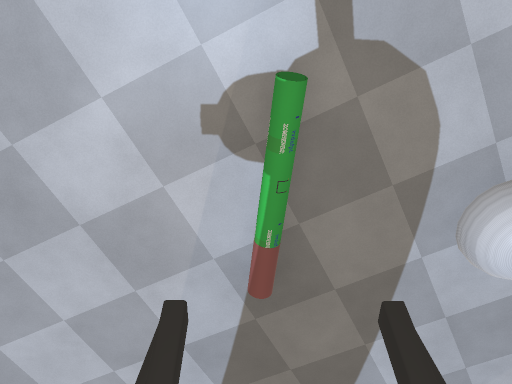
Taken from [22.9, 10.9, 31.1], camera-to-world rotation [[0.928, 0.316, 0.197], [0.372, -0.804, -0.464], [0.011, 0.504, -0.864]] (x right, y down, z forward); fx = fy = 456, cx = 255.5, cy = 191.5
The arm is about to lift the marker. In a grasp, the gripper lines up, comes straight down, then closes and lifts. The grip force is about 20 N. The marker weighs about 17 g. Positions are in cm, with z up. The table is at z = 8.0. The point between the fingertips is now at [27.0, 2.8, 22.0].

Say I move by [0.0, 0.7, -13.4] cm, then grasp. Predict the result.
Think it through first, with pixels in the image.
Open fingertips: [223, 112] and [323, 113]
Their height above the table: 0.7 cm
Way in: clear.
The fingers overlap it by 1.0 cm from their tips.
Width at the pads: 1.5 cm
Once gripped, the pads press on it head-on.
Weight: about 17 g
Center of mass: [273, 198], 5.1 cm horizontally from the middle of where it's gripped
The pads can hold that.
Answer: It's held firmly, and lifts cleanly.

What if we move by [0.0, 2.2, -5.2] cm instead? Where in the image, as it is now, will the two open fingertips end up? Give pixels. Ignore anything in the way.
[224, 157] and [373, 159]

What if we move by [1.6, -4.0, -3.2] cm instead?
[205, 333] and [342, 333]

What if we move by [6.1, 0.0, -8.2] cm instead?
[337, 214] and [451, 214]

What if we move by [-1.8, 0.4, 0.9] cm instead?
[119, 305] and [333, 306]

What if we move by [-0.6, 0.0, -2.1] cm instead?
[176, 255] and [345, 256]

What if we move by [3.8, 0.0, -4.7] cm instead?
[300, 247] and [438, 248]
